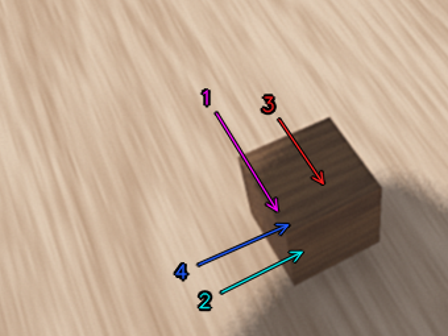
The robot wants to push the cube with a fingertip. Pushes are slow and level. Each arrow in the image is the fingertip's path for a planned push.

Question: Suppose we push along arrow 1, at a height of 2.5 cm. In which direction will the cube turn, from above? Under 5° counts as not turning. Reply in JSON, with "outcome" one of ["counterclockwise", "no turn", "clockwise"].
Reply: {"outcome": "counterclockwise"}
